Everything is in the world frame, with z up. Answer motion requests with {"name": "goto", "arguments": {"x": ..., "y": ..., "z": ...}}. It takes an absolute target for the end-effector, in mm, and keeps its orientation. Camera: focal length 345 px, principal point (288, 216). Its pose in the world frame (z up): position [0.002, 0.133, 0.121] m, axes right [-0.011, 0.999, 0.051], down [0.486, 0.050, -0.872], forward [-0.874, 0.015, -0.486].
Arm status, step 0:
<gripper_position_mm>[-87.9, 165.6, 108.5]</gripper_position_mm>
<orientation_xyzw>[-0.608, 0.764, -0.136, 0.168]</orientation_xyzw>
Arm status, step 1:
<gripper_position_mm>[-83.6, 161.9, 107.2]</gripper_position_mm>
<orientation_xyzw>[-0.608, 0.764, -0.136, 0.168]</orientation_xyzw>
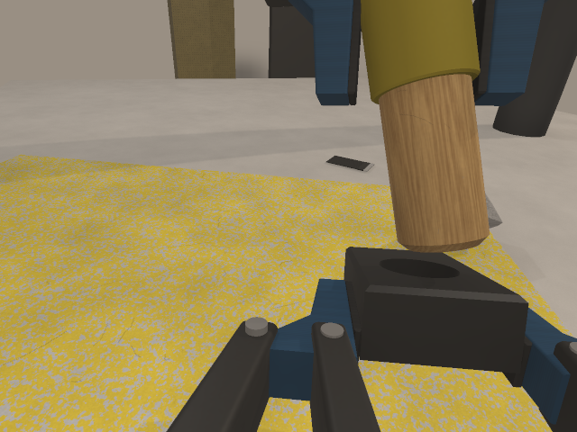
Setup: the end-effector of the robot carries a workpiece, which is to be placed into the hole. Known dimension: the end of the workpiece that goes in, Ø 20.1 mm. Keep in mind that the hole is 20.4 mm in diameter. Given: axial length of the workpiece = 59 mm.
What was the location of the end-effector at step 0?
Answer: [-87.9, 165.6, 108.5]

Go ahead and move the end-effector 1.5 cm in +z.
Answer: {"name": "goto", "arguments": {"x": -83.6, "y": 161.9, "z": 122.2}}

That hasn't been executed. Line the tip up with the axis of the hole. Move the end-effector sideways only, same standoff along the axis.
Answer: {"name": "goto", "arguments": {"x": -92.1, "y": 160.3, "z": 103.5}}
